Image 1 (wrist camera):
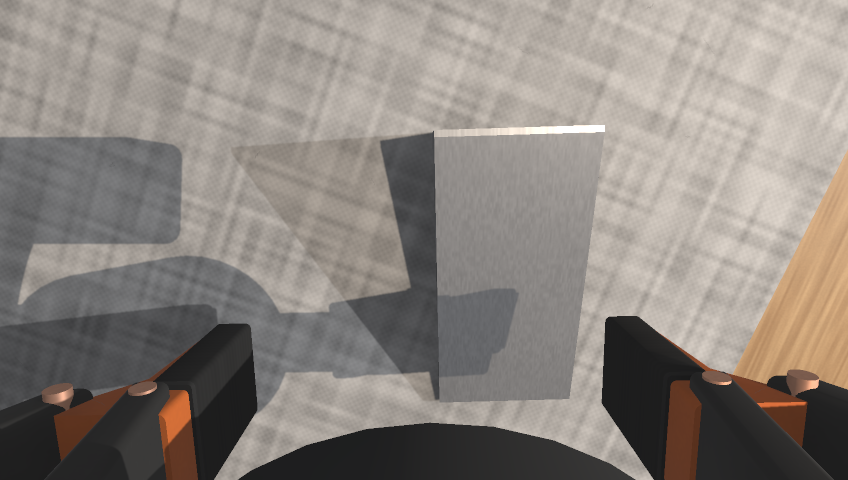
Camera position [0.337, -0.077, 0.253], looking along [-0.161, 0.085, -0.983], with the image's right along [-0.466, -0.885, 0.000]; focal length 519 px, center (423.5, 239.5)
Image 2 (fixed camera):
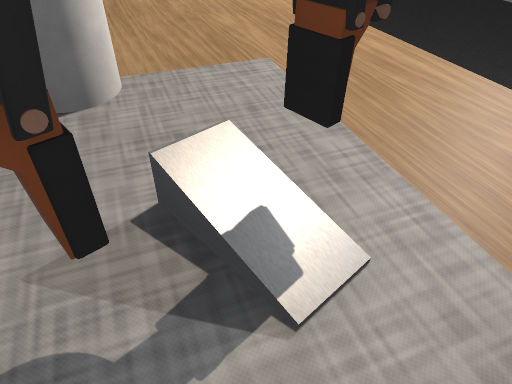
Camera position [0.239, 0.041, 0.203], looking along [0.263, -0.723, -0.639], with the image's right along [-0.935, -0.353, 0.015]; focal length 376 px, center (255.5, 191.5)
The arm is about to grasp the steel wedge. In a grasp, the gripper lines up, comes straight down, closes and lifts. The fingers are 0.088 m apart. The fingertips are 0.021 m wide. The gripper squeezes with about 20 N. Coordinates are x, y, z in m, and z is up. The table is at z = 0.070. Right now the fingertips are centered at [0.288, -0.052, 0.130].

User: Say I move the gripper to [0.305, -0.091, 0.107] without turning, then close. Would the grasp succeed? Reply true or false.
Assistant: false

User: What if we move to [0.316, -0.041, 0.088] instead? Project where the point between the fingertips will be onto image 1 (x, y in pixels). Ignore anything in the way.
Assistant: [356, 254]

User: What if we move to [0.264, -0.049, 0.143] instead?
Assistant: [461, 477]

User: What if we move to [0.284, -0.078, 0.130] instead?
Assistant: [528, 333]

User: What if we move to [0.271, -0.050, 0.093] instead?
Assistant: [445, 361]

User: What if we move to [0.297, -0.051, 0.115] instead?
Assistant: [409, 315]

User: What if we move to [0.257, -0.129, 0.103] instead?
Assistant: [700, 301]

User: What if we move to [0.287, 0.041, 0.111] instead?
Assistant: [158, 477]
